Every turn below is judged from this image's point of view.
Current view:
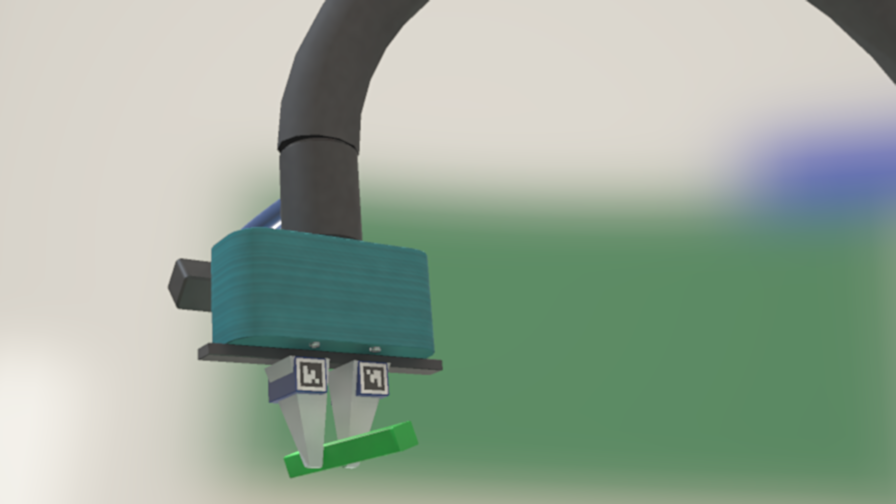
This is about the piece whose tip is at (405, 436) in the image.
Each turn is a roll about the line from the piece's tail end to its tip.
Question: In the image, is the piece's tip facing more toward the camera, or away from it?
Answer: toward
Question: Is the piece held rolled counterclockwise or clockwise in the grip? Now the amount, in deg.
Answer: counterclockwise, 19 degrees
